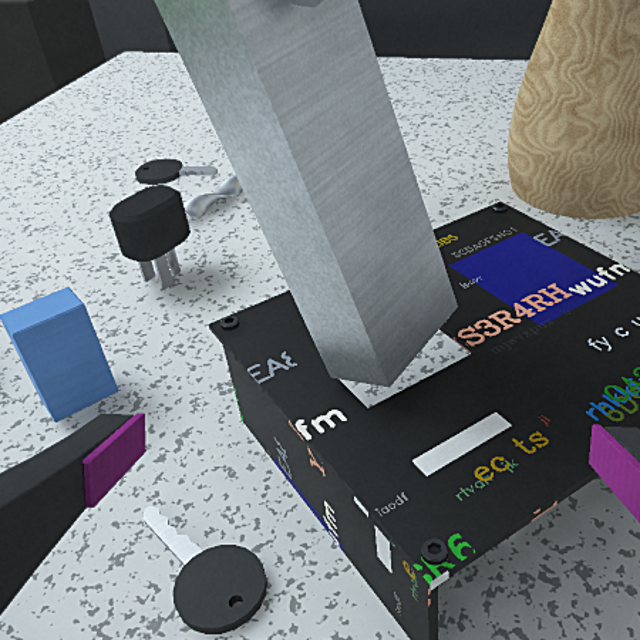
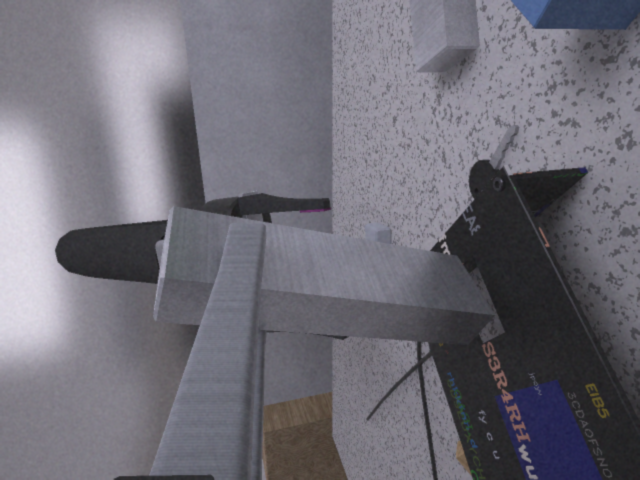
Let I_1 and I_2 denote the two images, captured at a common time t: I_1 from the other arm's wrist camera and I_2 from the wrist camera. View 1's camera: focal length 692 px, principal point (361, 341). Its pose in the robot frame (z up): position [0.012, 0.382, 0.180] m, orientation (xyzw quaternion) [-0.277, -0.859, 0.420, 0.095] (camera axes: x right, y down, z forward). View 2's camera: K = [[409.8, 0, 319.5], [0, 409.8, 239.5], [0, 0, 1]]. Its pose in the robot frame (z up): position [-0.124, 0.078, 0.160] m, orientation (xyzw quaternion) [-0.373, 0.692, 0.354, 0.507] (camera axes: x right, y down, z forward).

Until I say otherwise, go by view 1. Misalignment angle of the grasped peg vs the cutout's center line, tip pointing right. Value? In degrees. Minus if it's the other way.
16
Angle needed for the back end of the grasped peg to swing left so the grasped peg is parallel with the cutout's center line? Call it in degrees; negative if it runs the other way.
-16
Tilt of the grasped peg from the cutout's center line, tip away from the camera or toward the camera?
toward
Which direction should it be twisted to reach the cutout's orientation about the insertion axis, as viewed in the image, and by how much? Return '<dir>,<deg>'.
clockwise,21
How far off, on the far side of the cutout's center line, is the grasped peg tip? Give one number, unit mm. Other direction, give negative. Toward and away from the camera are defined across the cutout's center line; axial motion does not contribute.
-0.5
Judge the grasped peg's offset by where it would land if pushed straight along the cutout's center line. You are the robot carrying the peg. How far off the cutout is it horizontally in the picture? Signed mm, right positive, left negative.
-0.9 mm
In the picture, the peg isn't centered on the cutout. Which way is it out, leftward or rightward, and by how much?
Leftward, 0.9 mm
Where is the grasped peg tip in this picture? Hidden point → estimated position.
(396, 344)
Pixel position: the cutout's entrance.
(400, 358)
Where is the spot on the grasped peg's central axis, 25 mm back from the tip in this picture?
(368, 272)
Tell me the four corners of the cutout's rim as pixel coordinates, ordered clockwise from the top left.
(324, 365), (428, 315), (476, 351), (367, 408)
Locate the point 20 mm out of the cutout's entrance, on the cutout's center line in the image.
(398, 304)
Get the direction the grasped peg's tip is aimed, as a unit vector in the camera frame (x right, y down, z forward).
[0.34, 0.80, 0.50]
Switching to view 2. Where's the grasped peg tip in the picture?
(464, 298)
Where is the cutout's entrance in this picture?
(475, 299)
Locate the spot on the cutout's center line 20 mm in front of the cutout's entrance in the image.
(438, 305)
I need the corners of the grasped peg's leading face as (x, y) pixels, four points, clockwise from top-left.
(458, 259), (494, 314), (470, 341), (439, 285)
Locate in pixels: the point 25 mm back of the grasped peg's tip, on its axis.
(421, 293)
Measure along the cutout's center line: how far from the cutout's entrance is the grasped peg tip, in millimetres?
5.7 mm
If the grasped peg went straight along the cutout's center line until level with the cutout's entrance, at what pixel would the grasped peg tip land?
(474, 297)
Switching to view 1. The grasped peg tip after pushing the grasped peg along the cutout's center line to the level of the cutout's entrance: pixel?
(397, 359)
